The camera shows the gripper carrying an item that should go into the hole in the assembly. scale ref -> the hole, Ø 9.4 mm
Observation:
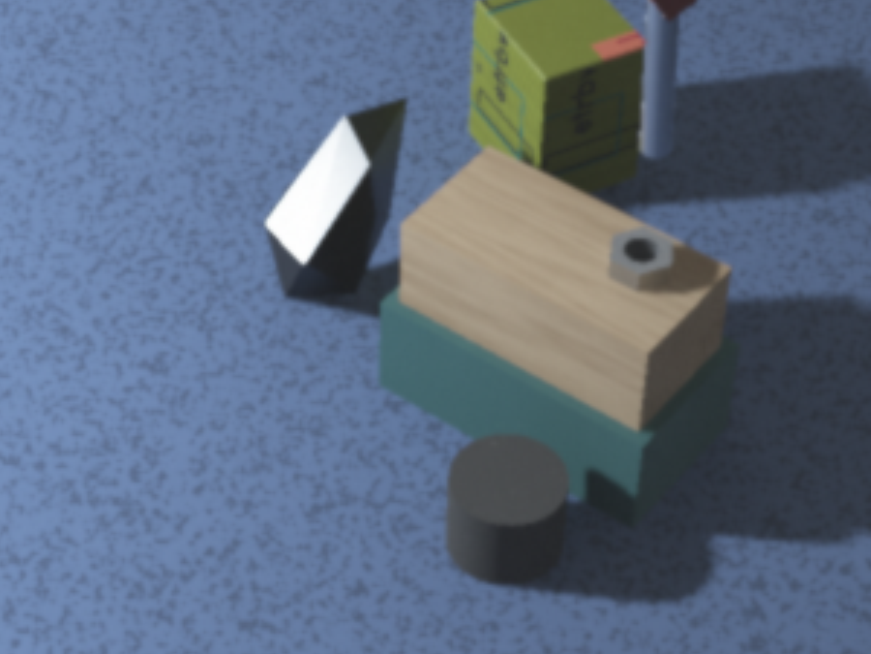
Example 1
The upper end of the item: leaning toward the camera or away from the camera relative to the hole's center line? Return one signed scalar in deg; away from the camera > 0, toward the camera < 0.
2

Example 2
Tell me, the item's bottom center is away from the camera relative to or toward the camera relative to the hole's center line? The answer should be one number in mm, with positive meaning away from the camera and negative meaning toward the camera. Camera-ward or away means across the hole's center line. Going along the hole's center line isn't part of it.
-1

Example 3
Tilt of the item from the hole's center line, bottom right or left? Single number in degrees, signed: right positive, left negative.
3
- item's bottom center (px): (655, 148)
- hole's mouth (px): (641, 250)
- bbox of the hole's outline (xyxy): [623, 237, 659, 262]
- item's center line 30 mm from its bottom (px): (661, 50)
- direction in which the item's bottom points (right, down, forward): [0.06, 0.72, 0.69]
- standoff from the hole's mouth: 36 mm
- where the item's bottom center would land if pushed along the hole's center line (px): (643, 253)
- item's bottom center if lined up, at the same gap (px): (653, 145)
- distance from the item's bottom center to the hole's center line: 1 mm
